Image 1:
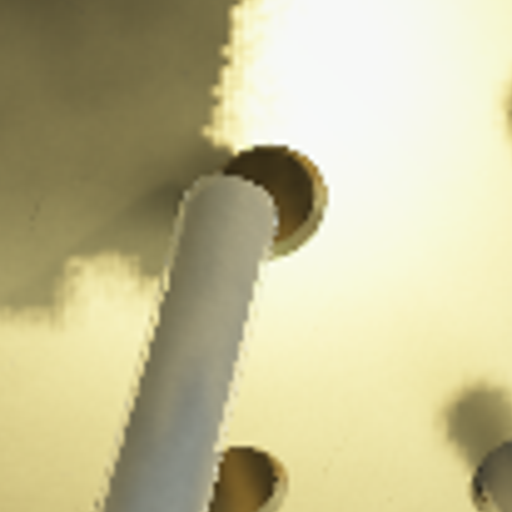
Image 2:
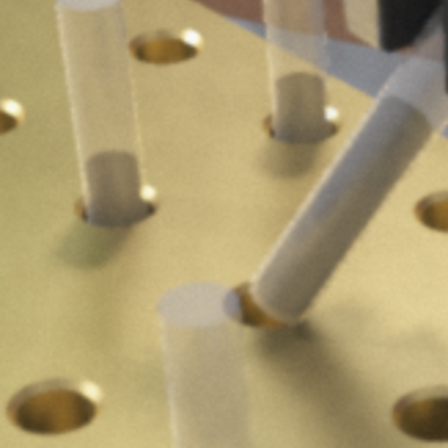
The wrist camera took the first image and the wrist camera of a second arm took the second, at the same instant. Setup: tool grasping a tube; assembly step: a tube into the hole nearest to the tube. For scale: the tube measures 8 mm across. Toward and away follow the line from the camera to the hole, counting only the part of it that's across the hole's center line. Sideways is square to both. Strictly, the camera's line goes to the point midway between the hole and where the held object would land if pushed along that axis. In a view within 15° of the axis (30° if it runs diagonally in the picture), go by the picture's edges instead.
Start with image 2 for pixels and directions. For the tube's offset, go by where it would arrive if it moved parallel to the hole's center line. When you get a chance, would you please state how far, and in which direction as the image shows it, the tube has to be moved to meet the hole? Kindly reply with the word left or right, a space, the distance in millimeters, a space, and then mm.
left 1 mm
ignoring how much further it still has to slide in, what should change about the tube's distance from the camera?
make it farther
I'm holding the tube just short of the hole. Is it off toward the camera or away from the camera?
It's off toward the camera.
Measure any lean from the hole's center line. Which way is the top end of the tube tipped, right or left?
It's tipped right.
